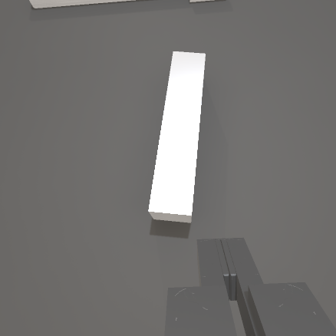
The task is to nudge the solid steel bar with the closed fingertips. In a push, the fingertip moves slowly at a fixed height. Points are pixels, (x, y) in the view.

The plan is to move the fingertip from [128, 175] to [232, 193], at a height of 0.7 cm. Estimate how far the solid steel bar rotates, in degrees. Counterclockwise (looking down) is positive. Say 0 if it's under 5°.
48
